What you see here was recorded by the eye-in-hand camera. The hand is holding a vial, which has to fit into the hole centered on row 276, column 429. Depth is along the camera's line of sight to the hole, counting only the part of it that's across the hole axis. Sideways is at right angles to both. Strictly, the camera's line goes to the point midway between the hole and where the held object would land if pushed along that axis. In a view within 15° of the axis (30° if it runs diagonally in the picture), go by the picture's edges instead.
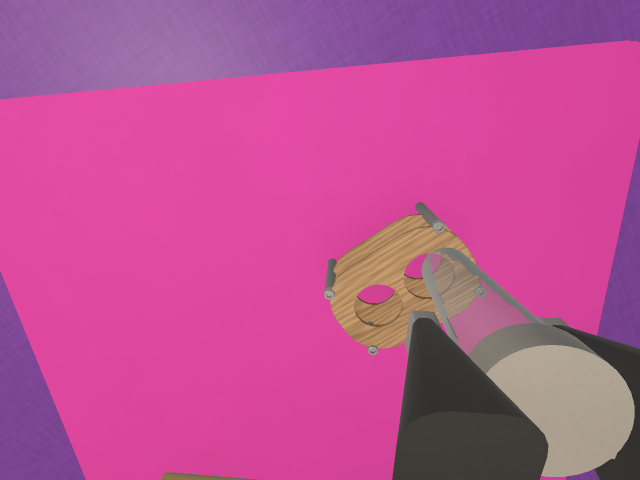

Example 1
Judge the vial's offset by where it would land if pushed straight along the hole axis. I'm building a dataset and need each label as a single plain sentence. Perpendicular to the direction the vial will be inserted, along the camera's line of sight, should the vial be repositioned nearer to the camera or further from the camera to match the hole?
It should be repositioned further from the camera.

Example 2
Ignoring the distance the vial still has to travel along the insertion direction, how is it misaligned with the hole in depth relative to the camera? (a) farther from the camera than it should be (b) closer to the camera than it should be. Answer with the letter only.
b

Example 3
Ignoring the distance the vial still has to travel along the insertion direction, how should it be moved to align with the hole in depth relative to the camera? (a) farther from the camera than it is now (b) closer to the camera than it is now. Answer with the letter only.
a

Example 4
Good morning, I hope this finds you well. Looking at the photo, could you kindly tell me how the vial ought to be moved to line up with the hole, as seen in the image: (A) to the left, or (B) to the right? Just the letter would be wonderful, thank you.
A

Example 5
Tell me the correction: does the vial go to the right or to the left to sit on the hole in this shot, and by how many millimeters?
To the left, 7.3 millimeters

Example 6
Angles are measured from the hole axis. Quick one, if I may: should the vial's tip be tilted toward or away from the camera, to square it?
Toward

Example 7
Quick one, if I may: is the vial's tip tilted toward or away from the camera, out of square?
Away

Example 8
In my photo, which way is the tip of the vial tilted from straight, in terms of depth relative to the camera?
Away from the camera
